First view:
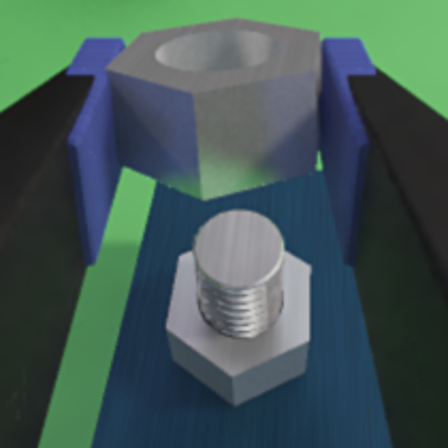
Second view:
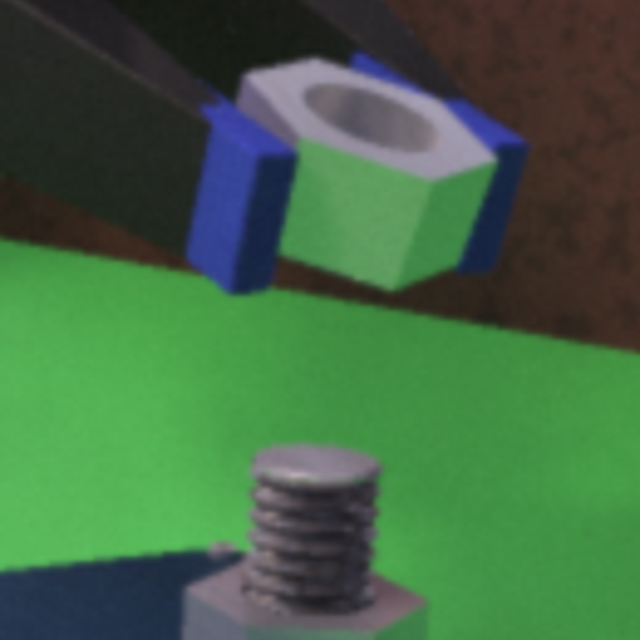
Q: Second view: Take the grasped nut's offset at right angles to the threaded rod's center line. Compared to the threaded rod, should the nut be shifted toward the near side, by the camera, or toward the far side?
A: Toward the near side, 2 mm.

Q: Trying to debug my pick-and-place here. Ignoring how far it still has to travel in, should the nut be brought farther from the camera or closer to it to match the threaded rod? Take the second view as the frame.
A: Closer

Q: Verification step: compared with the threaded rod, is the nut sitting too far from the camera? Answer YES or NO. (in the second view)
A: YES

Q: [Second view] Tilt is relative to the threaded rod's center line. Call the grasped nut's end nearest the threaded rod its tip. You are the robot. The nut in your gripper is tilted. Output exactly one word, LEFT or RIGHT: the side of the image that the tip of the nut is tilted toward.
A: LEFT

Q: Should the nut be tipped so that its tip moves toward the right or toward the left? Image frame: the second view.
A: Its tip should move toward the right.

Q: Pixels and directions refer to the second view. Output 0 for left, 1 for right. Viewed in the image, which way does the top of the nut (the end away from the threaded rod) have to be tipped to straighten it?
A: 0

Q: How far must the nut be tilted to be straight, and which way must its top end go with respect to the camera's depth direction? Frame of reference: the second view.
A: 16 degrees, top end away from the camera
